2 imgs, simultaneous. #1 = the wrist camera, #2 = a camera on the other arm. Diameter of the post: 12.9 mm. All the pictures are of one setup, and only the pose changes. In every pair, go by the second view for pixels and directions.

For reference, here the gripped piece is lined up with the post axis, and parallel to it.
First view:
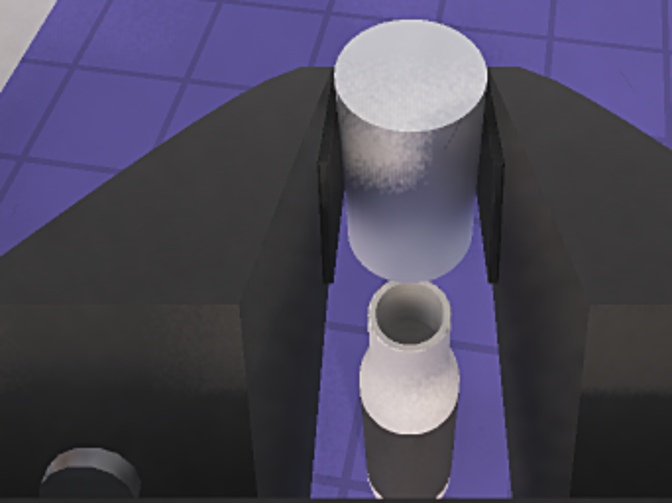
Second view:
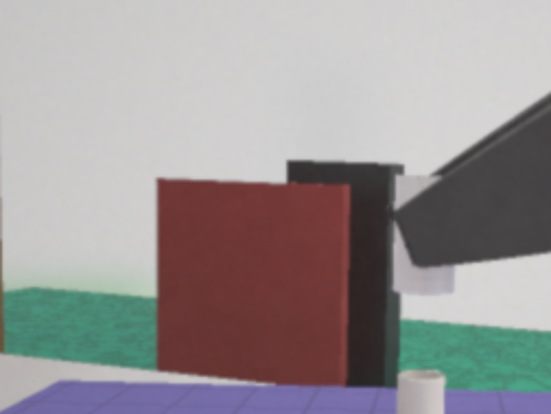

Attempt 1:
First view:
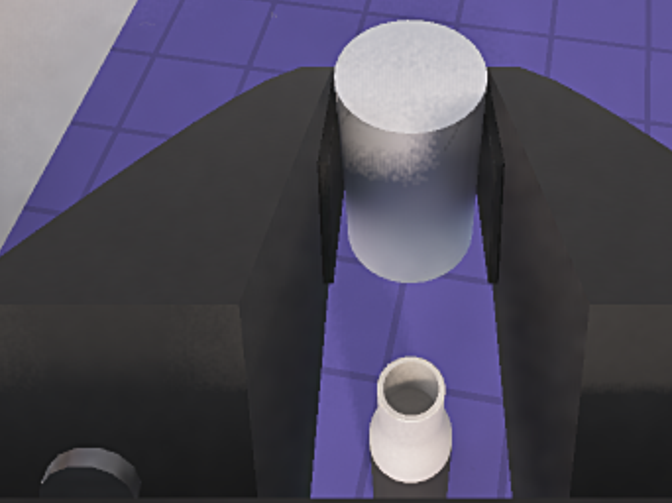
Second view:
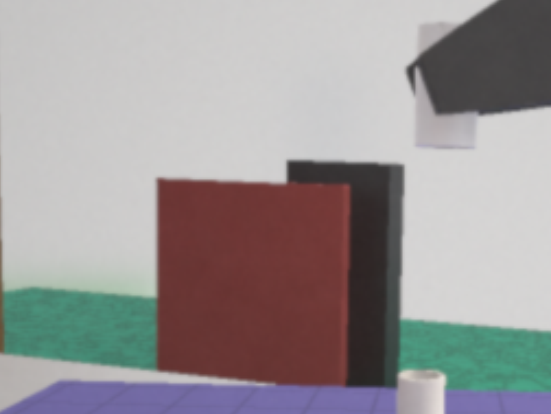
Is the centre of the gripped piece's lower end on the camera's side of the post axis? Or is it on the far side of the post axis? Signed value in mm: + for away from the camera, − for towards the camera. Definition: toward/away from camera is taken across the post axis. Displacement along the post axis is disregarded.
0

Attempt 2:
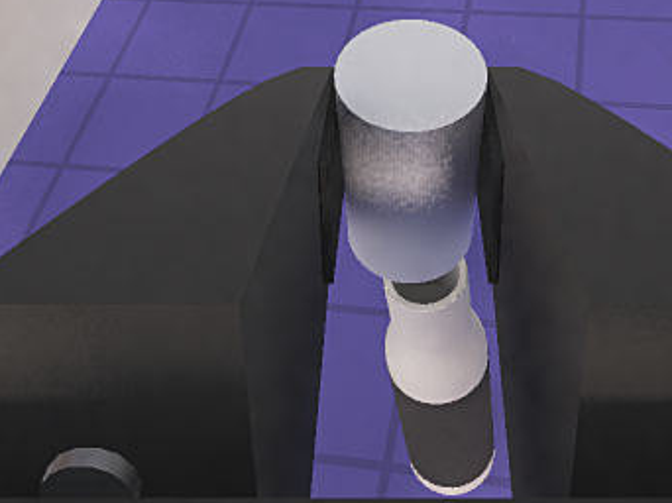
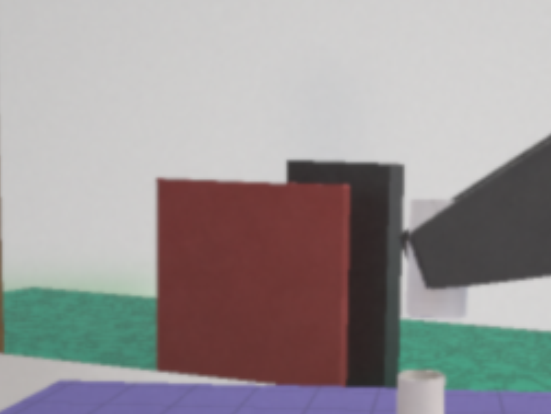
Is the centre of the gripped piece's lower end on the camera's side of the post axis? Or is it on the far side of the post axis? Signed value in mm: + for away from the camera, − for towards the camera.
0

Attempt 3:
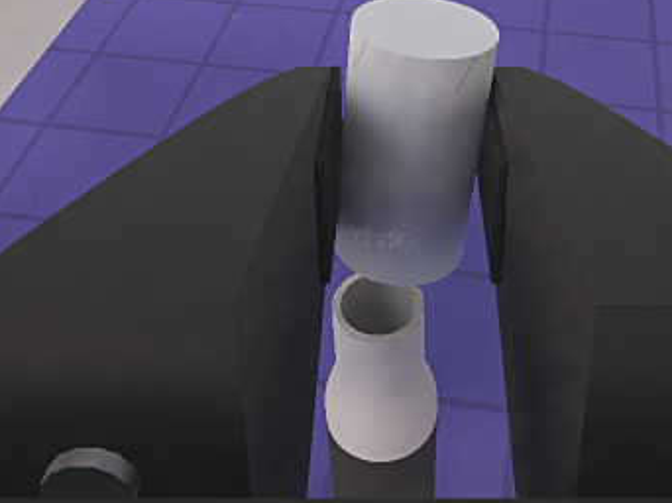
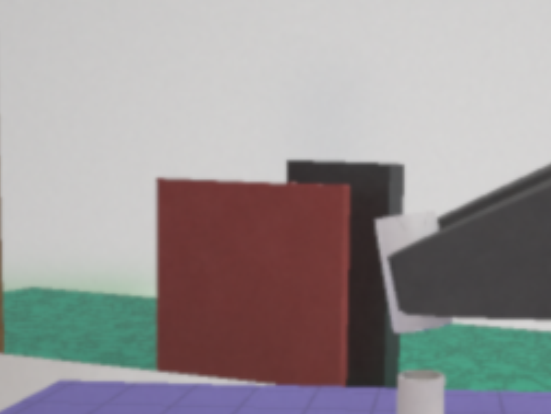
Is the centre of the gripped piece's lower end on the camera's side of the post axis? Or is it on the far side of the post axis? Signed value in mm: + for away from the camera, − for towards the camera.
+3

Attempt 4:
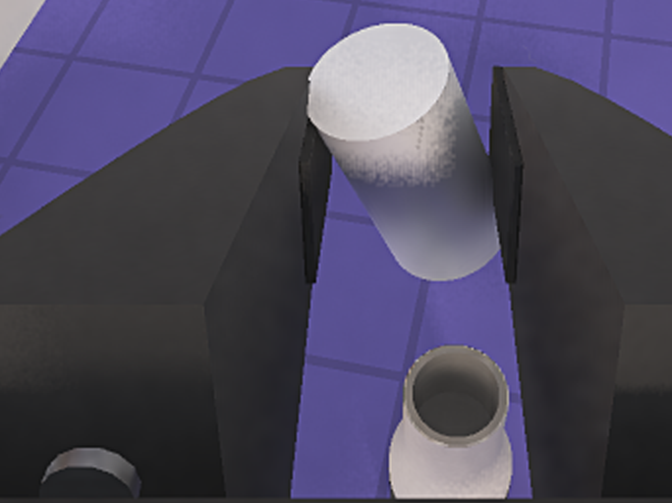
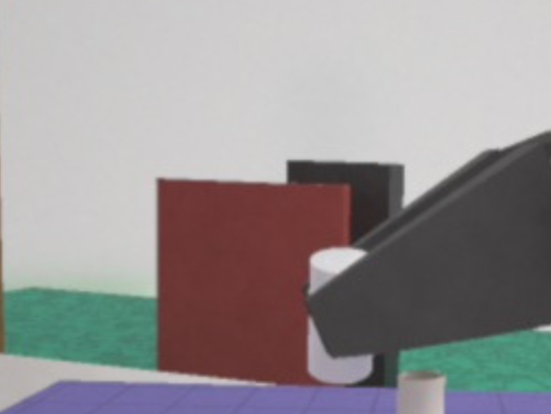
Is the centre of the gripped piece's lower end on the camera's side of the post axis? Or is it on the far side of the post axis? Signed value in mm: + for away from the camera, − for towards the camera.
-3

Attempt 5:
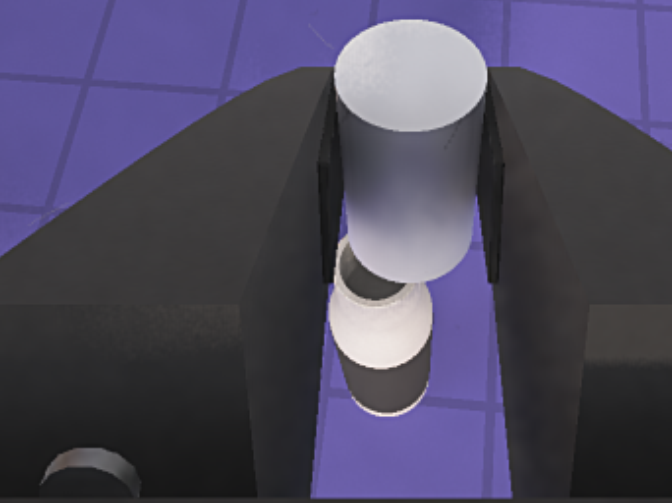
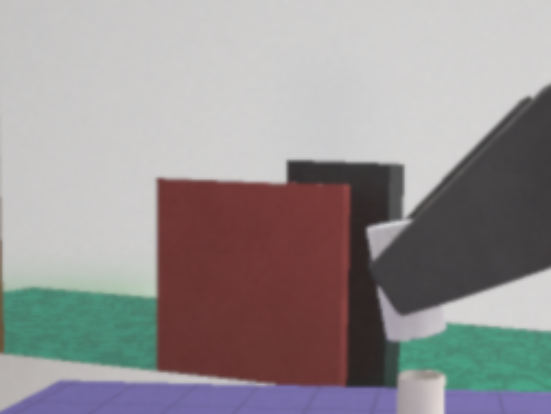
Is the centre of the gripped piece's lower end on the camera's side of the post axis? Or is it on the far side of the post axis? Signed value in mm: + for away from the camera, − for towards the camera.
+5
